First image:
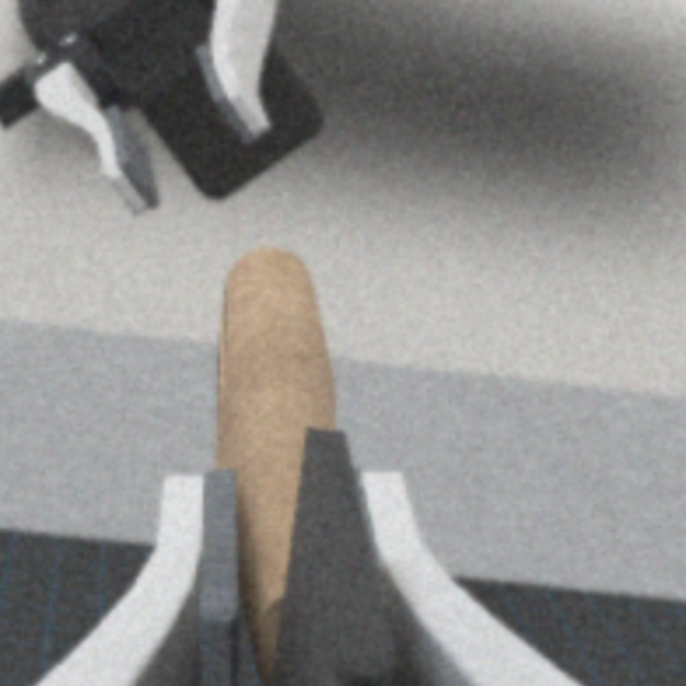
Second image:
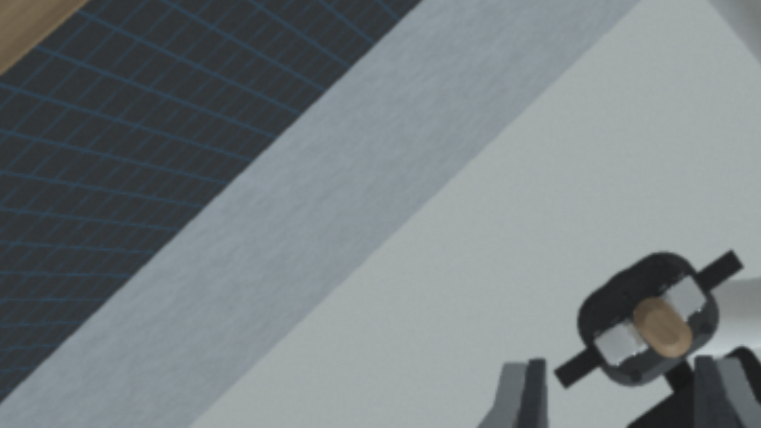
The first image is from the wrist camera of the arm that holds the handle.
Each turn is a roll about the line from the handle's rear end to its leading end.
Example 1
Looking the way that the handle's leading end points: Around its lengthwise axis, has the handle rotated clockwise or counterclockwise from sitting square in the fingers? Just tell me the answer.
Clockwise
